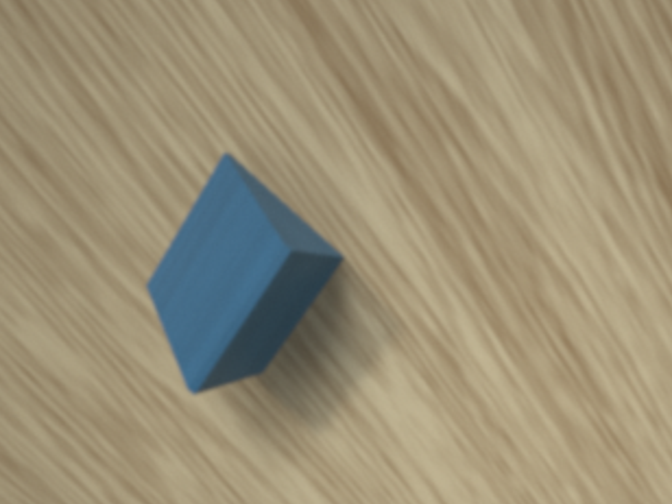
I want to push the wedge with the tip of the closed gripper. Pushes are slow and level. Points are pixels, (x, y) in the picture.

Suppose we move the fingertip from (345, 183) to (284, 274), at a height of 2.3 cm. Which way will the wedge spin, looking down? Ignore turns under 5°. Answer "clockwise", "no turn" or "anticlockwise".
clockwise
